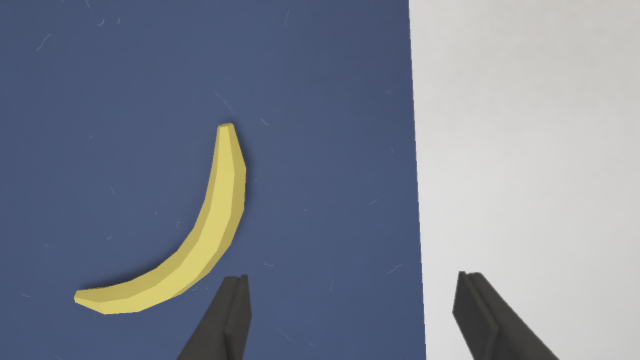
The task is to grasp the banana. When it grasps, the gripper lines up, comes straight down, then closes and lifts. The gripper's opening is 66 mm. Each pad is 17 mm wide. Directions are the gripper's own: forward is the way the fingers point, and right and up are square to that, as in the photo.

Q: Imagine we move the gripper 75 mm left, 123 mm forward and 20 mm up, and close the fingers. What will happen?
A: It's held firmly, and lifts cleanly.
